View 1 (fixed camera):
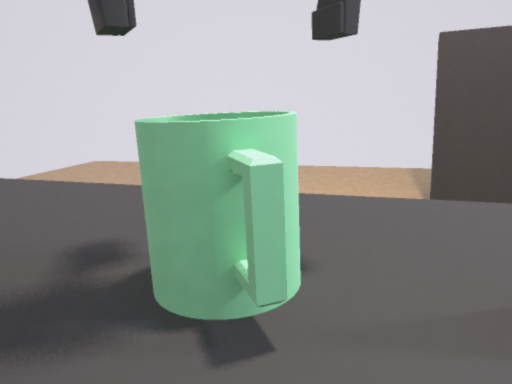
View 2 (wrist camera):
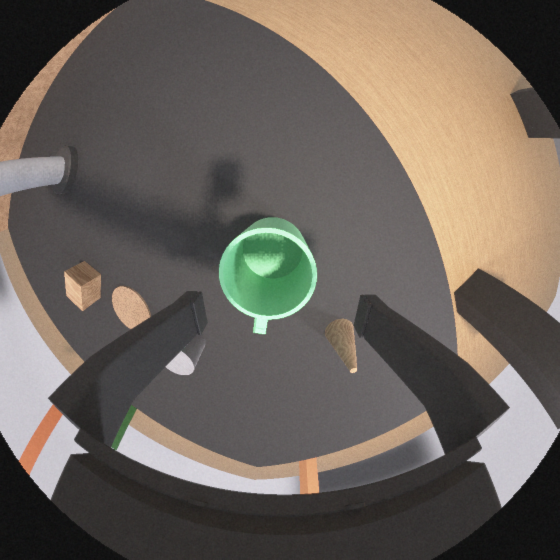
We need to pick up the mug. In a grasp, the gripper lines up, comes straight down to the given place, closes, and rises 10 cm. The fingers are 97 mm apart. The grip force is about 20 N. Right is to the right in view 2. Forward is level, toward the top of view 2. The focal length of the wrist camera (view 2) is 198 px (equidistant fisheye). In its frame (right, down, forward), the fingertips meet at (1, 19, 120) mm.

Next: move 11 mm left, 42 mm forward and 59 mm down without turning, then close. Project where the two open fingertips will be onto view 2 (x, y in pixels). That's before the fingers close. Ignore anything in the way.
(211, 228) and (327, 228)

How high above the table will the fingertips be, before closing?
63 mm

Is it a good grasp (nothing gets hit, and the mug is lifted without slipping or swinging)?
No

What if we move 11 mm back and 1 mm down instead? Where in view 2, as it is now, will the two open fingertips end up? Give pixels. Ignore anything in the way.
(208, 321) and (352, 323)

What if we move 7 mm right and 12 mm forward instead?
(211, 290) and (369, 293)

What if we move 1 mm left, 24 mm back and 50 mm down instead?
(227, 302) and (333, 304)

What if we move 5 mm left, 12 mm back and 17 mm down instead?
(208, 310) and (339, 313)

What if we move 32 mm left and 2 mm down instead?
(165, 303) and (307, 309)

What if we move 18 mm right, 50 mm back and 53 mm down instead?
(249, 324) and (347, 325)

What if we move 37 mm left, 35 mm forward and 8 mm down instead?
(154, 253) and (301, 251)

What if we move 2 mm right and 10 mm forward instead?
(205, 293) and (362, 296)
